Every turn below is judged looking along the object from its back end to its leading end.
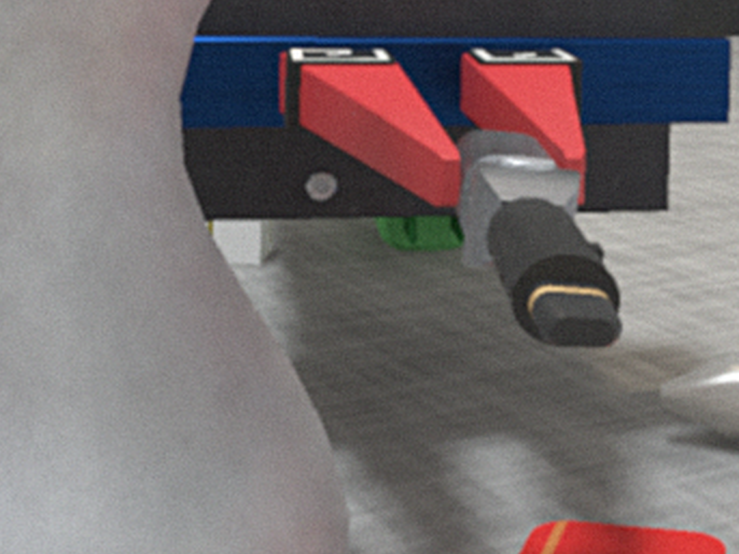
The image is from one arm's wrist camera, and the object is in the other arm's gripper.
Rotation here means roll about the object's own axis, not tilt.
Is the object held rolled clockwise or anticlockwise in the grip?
Anticlockwise
